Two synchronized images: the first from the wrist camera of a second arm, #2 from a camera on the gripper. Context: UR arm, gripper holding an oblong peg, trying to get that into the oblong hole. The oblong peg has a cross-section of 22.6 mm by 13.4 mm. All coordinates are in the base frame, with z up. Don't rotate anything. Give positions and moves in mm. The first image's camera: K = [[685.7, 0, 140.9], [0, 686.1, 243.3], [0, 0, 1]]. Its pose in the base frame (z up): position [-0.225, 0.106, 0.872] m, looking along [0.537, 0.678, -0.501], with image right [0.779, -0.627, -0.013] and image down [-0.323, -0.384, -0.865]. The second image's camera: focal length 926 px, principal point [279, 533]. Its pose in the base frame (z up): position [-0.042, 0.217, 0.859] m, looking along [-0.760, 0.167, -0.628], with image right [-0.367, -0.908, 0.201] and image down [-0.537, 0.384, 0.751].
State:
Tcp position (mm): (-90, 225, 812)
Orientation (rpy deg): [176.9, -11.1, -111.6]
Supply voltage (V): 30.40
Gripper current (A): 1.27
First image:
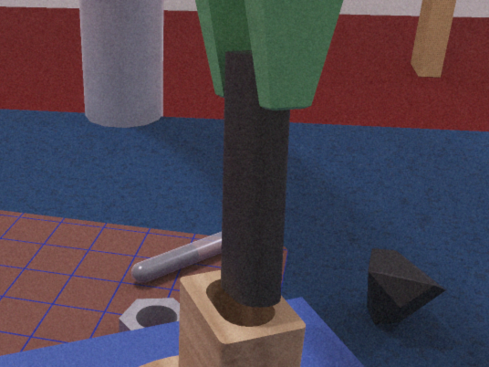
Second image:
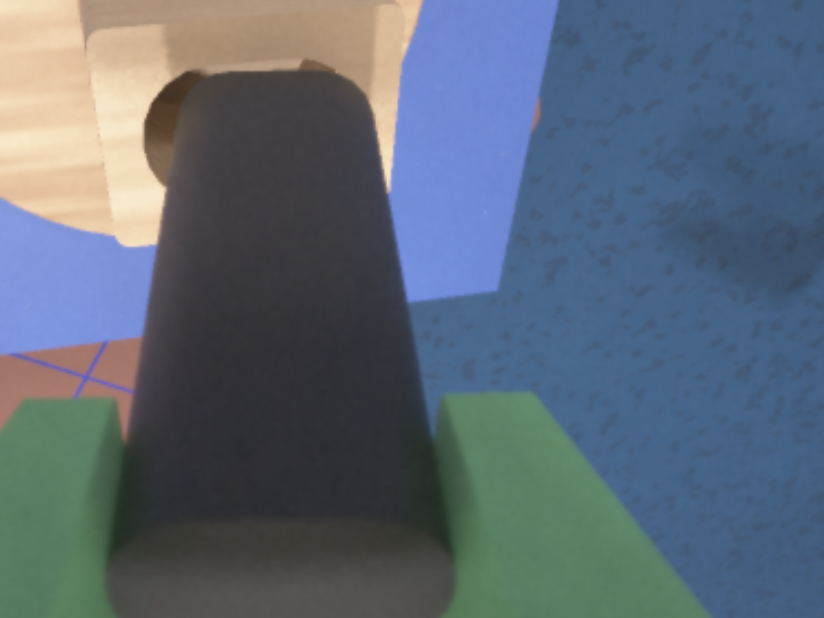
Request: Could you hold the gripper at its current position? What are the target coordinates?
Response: (-90, 225, 812)
